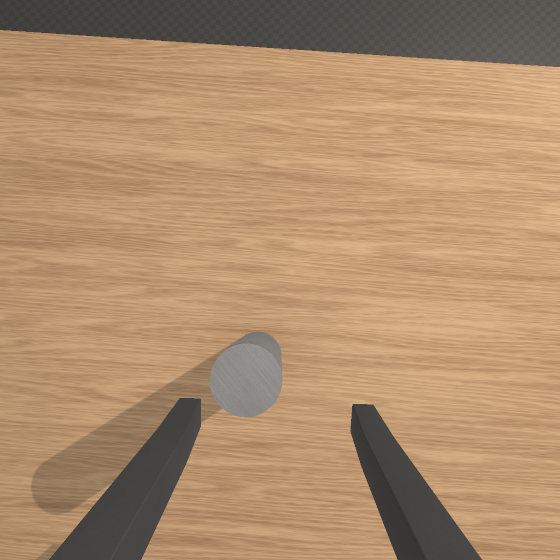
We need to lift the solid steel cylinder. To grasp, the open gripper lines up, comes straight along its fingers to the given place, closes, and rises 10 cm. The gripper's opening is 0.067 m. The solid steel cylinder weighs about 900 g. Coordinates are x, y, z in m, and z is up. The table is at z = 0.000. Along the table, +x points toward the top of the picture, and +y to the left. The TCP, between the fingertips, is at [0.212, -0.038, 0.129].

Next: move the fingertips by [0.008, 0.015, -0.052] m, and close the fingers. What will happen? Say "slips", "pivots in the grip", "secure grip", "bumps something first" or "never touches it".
secure grip

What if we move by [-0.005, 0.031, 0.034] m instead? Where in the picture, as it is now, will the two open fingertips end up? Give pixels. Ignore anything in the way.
[88, 456] and [280, 463]

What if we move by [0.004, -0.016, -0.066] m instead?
[250, 375] and [356, 378]

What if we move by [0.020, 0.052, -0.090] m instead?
[155, 346] and [250, 349]

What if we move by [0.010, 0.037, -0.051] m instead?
[158, 369] and [271, 373]
